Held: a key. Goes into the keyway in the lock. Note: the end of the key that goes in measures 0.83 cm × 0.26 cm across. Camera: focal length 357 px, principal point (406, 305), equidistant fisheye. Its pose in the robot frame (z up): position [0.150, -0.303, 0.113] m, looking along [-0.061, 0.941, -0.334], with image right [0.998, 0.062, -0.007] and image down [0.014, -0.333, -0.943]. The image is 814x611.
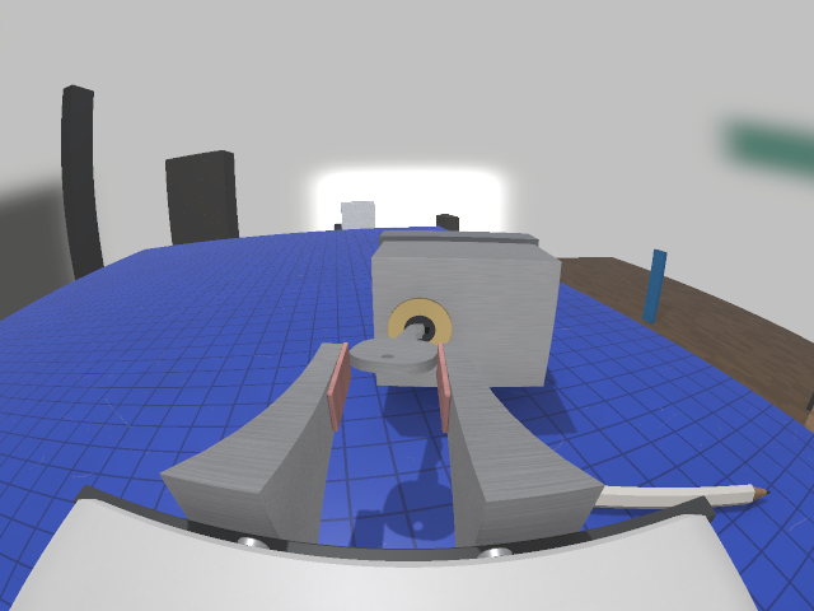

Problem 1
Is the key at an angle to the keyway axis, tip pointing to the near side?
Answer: no

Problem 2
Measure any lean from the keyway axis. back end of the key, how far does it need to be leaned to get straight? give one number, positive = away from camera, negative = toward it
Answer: +10°

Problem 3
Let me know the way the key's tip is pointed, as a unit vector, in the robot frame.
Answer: [0.17, 0.97, -0.18]

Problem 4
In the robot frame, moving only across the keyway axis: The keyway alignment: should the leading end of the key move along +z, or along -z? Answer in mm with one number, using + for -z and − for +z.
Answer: 3.0

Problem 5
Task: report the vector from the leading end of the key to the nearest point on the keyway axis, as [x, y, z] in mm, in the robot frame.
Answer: [-0.6, 0.0, -3.0]

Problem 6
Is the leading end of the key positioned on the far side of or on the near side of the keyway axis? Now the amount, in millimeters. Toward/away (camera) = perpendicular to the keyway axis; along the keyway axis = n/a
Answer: 3.0 mm to the near side

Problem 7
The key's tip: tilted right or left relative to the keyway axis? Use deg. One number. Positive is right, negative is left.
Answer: 10

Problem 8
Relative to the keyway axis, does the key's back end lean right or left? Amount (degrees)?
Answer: 10° left

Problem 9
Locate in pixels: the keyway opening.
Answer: (419, 330)

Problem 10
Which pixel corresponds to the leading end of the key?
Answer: (420, 326)

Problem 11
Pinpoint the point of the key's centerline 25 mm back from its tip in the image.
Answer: (407, 340)

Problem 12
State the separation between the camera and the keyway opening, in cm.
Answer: 16.2 cm

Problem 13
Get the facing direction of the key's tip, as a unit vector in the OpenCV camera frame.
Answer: [0.23, -0.15, 0.96]

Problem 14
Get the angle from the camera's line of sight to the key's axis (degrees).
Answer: 17

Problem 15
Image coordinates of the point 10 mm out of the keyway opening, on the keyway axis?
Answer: (419, 339)

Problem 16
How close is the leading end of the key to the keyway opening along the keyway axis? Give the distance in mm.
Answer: 3.3 mm

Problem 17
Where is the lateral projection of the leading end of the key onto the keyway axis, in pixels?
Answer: (419, 333)

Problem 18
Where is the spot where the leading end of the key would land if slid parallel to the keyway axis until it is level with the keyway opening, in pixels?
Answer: (421, 323)
